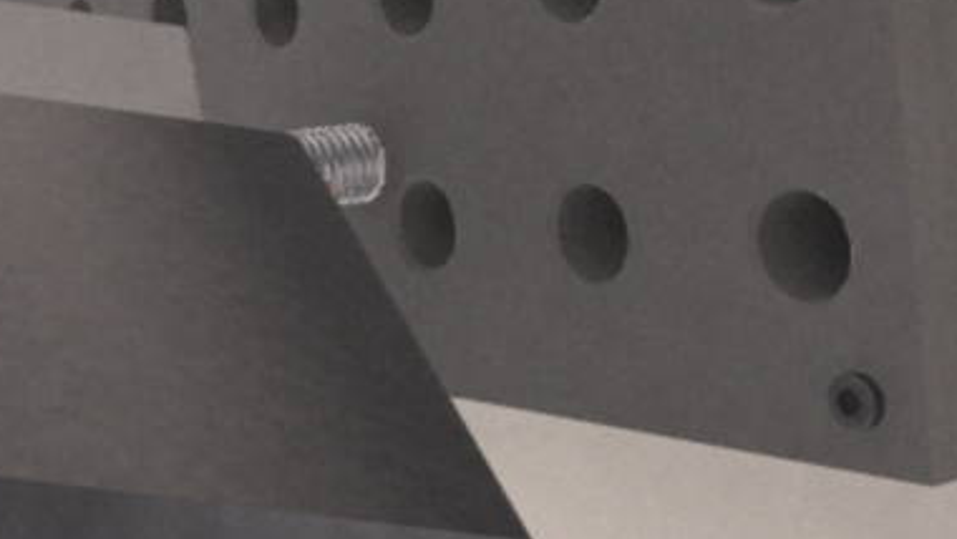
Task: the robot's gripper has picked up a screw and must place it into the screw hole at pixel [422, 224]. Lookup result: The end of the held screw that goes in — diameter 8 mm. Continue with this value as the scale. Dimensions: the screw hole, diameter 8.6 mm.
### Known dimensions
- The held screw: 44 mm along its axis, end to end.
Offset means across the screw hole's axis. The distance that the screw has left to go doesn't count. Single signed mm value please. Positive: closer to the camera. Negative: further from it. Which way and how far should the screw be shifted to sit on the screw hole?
7.5
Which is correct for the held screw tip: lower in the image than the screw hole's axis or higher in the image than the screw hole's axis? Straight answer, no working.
higher
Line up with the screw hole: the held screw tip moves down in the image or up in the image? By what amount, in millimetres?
down, 6.9 mm
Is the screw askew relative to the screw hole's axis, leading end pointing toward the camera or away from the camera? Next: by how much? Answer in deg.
away, 2 degrees
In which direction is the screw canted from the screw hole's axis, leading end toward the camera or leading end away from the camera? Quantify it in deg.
away, 2 degrees
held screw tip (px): [363, 162]
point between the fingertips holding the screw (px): [35, 178]
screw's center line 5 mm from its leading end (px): [323, 167]
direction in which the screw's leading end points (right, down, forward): [0.87, -0.08, 0.48]
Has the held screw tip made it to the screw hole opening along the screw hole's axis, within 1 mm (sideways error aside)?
yes
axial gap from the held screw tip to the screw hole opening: 0.3 mm
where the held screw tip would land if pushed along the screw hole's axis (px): [365, 162]
